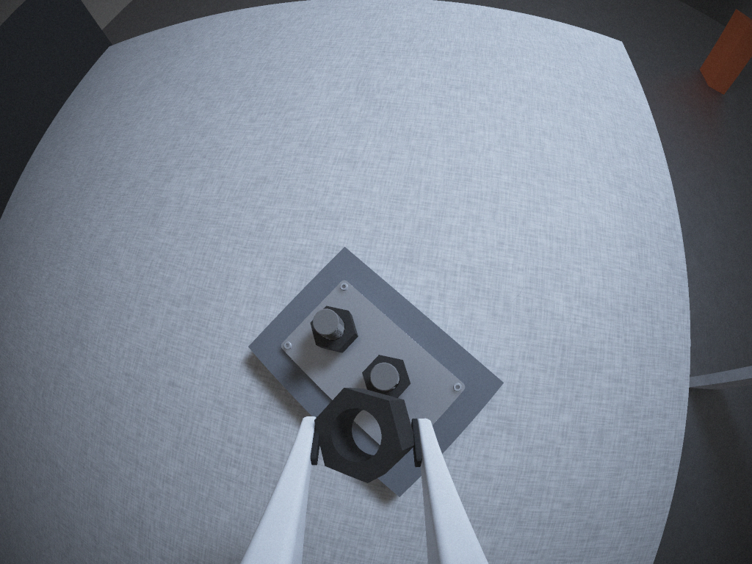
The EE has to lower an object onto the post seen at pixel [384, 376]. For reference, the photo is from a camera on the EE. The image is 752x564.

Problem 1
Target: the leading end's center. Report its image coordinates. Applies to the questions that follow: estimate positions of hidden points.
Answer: (374, 431)
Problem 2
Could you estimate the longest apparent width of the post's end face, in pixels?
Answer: 27
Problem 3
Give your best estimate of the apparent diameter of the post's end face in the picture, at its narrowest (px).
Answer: 26
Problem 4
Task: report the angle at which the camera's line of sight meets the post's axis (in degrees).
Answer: 5
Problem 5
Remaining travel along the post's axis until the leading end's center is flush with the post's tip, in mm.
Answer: Hard to tell from nearly end-on: roughly 89 to 114 mm. A side view would help.
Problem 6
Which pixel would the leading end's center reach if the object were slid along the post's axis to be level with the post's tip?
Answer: (388, 416)
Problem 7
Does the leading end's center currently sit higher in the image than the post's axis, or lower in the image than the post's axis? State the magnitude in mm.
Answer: 28 mm lower
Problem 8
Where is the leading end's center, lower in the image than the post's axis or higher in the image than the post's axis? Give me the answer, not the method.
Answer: Lower
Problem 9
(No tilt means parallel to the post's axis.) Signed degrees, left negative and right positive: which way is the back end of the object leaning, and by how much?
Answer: -18°
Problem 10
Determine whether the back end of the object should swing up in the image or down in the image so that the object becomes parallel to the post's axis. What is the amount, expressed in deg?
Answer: 0 deg
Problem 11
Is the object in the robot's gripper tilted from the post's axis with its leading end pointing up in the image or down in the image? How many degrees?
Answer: 0 deg
